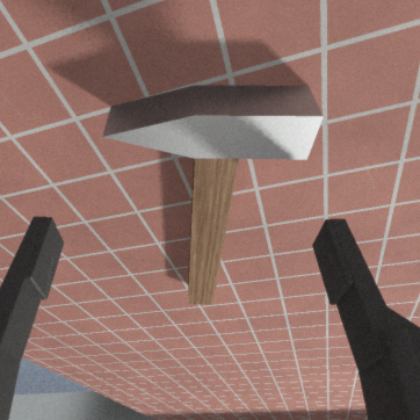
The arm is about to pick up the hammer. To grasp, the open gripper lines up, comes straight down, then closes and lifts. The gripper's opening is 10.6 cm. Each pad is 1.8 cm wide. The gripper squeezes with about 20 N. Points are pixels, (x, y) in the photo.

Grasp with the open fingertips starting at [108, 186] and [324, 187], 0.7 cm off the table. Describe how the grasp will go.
It's held firmly, and lifts cleanly.
